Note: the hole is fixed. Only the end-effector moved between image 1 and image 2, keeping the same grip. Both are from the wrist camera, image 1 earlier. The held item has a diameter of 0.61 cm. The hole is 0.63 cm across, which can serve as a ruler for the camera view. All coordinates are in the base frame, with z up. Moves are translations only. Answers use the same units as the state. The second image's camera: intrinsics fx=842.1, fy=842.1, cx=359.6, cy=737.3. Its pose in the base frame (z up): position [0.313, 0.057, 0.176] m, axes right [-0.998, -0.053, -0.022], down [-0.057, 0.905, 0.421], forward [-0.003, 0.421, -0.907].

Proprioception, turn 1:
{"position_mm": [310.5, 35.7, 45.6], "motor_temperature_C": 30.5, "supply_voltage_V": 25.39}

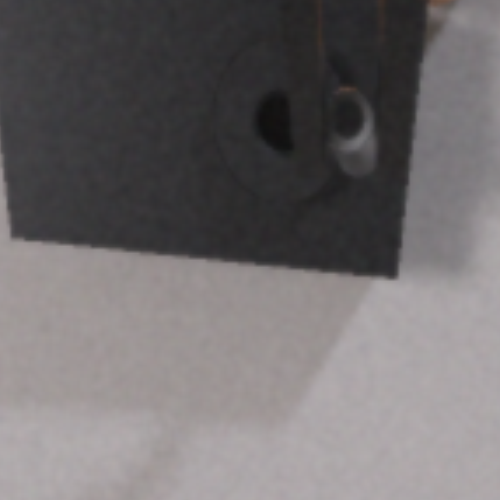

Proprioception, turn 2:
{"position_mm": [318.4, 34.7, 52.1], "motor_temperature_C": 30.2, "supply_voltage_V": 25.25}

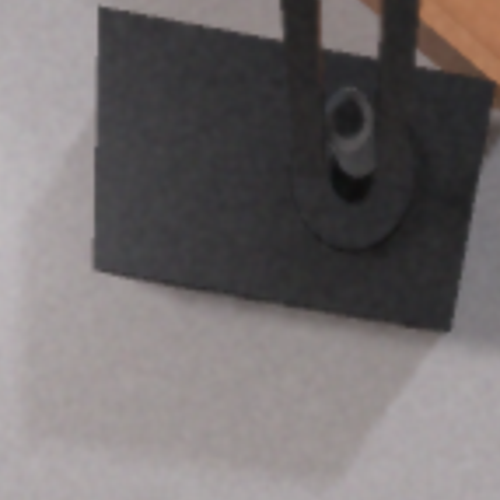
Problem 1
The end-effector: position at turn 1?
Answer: [310.5, 35.7, 45.6]
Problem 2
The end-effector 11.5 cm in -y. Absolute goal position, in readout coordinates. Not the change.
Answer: [318.4, -80.3, 52.1]
